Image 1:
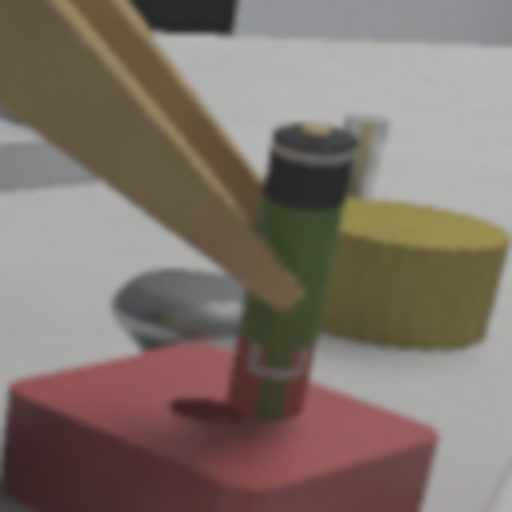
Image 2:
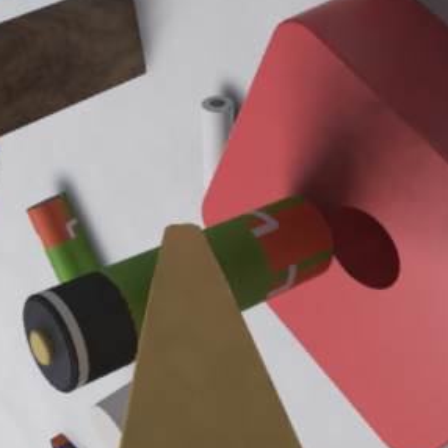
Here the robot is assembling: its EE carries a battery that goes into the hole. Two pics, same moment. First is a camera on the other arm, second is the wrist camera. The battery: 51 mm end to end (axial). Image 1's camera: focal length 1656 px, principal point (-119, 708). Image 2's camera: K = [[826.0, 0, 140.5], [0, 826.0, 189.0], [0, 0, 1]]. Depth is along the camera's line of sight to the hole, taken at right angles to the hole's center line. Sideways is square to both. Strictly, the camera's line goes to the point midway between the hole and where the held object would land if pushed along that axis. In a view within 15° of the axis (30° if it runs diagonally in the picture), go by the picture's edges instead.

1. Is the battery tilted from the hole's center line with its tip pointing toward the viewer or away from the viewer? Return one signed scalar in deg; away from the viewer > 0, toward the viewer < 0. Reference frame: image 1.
+9
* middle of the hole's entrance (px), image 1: (206, 410)
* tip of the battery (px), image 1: (264, 404)
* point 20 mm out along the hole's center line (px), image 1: (225, 305)
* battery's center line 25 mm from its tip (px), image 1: (288, 277)
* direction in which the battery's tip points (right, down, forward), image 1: [-0.03, 0.79, 0.62]
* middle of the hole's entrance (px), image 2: (362, 248)
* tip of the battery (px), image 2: (303, 236)
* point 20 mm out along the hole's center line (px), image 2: (273, 307)
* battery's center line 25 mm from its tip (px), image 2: (188, 284)
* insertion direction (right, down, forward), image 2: [0.79, -0.41, 0.46]
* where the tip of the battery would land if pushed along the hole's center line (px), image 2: (314, 229)
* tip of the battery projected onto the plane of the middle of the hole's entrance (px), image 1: (261, 419)

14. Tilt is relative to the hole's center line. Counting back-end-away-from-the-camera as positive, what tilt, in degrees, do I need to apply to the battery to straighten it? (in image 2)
6 degrees
